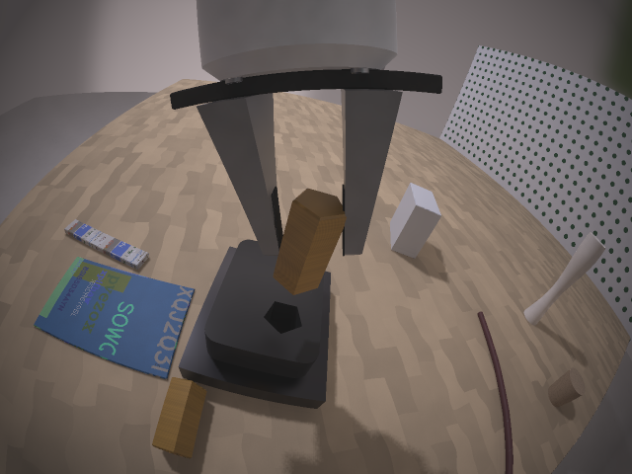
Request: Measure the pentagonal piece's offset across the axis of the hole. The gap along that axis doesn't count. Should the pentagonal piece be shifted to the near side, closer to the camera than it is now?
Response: No
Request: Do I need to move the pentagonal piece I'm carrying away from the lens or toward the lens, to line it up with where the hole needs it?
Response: I need to move it away from the lens.
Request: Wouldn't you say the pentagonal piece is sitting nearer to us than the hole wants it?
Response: Yes
